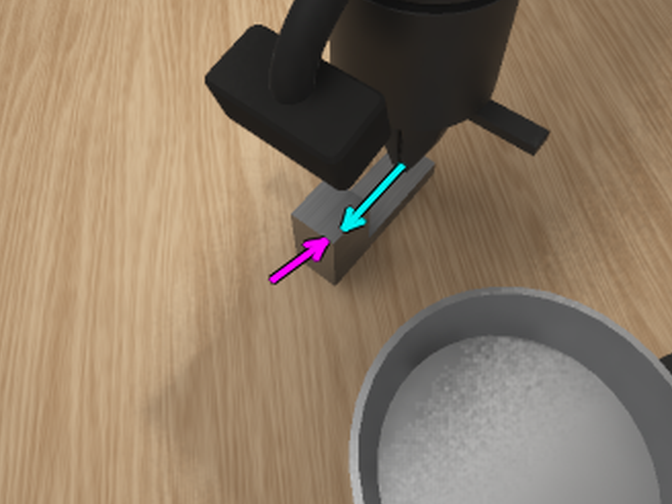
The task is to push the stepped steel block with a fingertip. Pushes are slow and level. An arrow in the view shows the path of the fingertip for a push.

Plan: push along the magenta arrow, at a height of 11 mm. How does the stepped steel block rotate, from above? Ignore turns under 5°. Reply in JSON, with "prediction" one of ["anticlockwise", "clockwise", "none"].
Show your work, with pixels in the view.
The push goes from (273, 279) to (324, 241).
In the view, it goes mostly right.
The center of mass is at (351, 217). Projected to the push's height, it's at (351, 222).
The push's line passes through the center of mass.
Pushing right, through the center of mass, slides it with almost no turn.
Answer: {"prediction": "none"}
